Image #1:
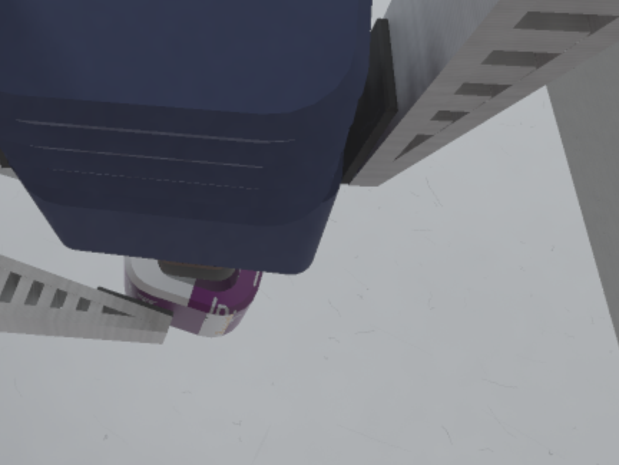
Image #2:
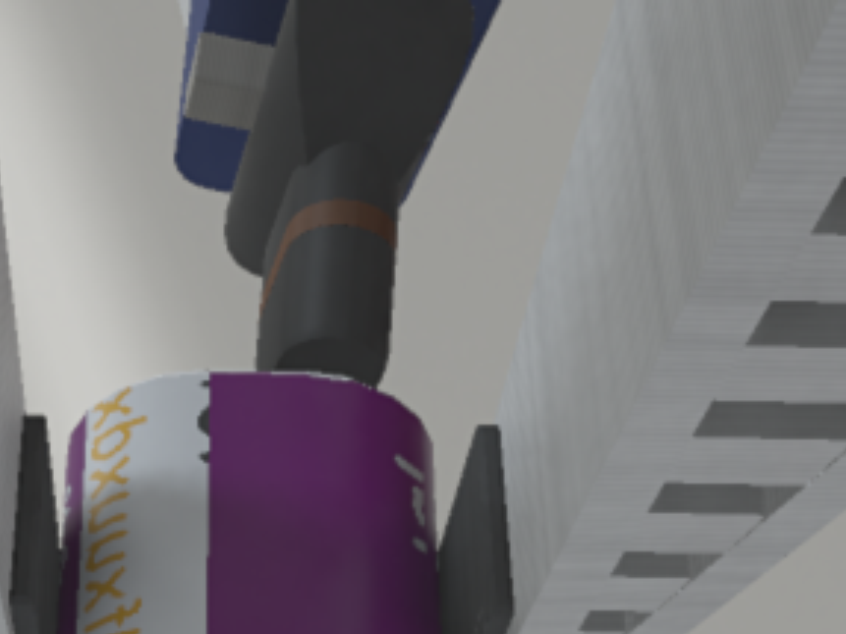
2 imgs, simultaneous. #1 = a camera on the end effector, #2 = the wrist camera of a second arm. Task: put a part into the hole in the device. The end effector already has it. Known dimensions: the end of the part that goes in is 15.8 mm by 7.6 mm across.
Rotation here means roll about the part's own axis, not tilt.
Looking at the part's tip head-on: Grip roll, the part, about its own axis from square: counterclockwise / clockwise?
counterclockwise
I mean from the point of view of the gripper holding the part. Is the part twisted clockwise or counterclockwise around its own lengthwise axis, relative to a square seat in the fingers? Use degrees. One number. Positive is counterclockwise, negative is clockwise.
-6.5
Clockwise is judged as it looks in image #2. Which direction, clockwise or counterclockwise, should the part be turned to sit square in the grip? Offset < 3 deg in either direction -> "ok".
clockwise
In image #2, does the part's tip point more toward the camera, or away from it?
toward
